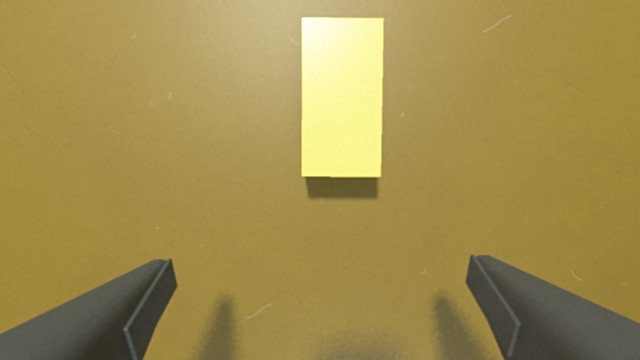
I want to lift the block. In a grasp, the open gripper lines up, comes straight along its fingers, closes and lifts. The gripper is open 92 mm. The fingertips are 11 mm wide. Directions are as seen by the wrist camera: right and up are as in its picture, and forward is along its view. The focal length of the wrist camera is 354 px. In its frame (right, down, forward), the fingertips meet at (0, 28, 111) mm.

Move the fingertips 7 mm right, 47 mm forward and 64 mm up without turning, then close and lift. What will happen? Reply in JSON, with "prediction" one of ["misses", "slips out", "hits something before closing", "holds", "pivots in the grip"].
{"prediction": "holds"}
